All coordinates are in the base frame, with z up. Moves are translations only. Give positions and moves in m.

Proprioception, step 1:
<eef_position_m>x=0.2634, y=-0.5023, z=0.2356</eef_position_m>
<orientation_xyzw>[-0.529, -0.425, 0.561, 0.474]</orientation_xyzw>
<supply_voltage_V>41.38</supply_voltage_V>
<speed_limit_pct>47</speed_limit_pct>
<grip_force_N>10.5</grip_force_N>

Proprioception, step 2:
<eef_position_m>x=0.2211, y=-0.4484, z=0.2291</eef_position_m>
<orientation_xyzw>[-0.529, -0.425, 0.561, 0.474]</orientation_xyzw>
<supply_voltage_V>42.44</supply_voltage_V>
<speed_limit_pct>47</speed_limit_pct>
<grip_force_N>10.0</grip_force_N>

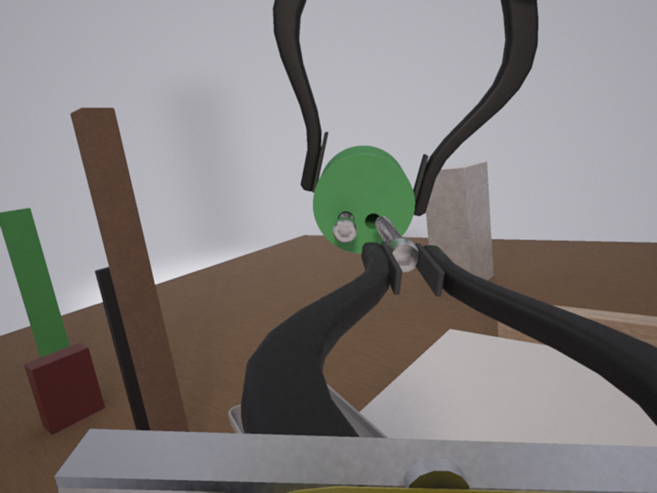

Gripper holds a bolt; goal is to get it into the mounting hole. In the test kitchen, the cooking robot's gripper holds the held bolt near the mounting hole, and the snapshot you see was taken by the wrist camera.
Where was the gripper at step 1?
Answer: x=0.2634, y=-0.5023, z=0.2356
